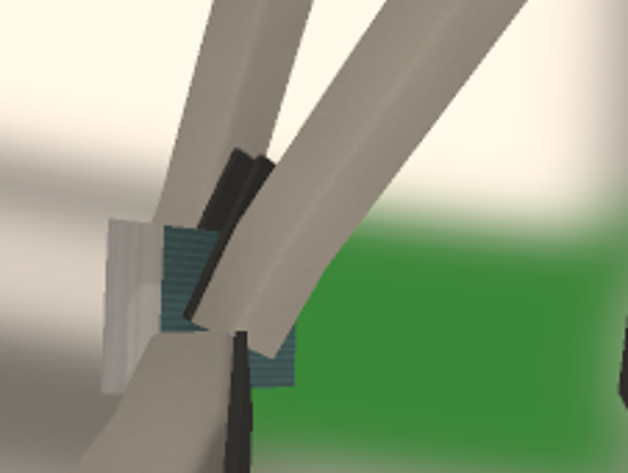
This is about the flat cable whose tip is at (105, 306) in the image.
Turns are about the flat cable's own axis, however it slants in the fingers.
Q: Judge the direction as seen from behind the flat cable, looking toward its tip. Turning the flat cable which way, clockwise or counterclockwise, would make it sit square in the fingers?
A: counterclockwise
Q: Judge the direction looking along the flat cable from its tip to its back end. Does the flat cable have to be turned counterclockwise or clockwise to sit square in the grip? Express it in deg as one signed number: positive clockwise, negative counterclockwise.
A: 15
